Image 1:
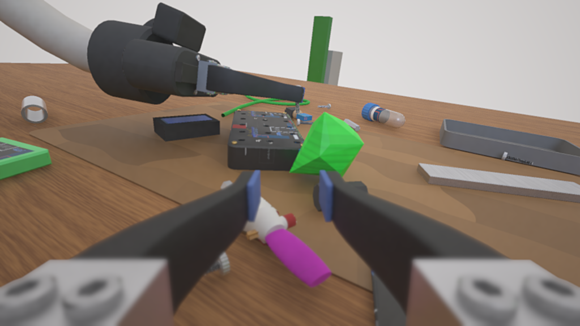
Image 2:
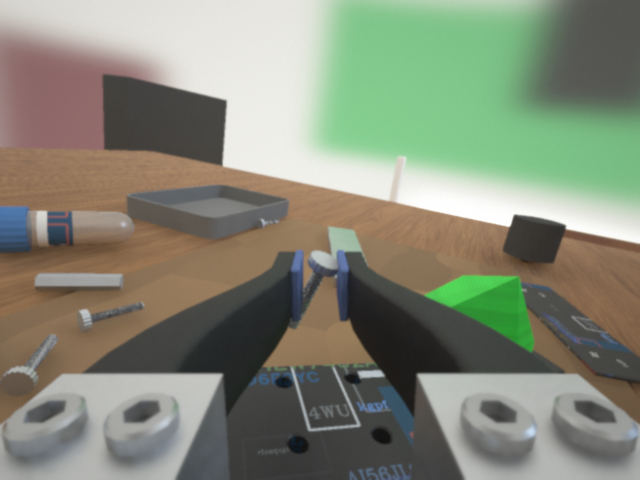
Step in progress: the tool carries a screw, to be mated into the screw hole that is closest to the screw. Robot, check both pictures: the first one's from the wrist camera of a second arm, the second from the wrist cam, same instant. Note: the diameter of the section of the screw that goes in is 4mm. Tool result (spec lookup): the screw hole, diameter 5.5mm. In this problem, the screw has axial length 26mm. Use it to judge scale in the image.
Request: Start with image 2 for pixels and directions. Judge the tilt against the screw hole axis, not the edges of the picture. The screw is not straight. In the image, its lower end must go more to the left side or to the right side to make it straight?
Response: right
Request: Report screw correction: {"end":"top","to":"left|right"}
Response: {"end":"top","to":"left"}
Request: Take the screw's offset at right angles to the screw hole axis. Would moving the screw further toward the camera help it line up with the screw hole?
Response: Yes
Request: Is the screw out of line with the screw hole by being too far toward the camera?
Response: No
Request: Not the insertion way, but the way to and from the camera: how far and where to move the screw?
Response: 7.3 mm closer to the camera
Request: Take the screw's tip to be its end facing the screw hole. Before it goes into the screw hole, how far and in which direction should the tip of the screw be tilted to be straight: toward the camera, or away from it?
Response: 8° toward the camera
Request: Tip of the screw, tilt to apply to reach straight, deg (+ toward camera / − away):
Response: 8°
